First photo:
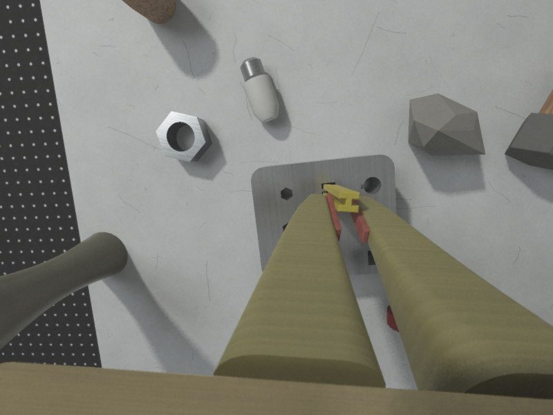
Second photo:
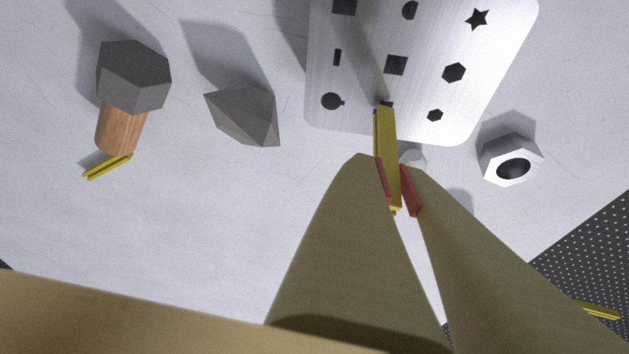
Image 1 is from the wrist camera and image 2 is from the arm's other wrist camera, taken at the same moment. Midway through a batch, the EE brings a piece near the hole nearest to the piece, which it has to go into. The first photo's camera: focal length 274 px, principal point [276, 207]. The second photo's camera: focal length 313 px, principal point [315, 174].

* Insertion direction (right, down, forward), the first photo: [0.06, -0.17, 0.98]
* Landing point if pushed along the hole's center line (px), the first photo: [328, 190]
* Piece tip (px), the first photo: [329, 190]

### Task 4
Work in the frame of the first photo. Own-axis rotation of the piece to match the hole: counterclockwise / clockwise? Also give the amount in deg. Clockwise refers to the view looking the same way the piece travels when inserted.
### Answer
Counterclockwise, 8.7 degrees

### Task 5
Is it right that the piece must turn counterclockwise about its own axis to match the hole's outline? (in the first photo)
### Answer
Yes
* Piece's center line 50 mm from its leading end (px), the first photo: [343, 199]
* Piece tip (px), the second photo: [383, 112]
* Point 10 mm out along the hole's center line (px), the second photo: [383, 119]
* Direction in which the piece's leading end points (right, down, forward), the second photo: [0.11, -0.74, 0.66]
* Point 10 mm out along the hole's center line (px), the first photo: [331, 191]
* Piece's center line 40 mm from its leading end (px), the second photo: [385, 169]
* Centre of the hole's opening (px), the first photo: [328, 189]
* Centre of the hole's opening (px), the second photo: [382, 108]

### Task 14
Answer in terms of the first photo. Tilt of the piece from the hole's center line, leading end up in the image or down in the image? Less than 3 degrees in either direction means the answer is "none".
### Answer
none

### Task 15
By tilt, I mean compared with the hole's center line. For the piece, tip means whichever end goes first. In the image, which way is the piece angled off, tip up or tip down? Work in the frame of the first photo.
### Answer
Tip down
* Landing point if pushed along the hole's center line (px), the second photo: [383, 108]
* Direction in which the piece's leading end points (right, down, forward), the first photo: [0.06, -0.13, 0.99]

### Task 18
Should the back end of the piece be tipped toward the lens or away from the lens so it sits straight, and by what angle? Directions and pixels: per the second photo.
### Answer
Toward the lens, 2.1°
